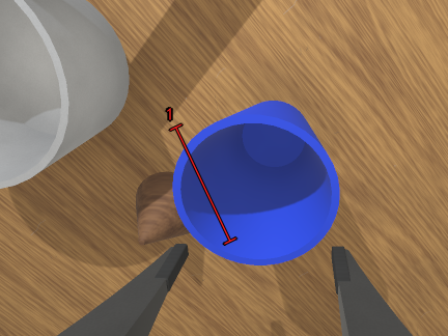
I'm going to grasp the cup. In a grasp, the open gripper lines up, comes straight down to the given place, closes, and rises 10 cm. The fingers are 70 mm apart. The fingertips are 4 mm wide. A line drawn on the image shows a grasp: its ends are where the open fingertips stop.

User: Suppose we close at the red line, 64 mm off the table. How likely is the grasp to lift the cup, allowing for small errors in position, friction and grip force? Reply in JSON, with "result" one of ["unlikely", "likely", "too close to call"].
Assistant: {"result": "unlikely"}
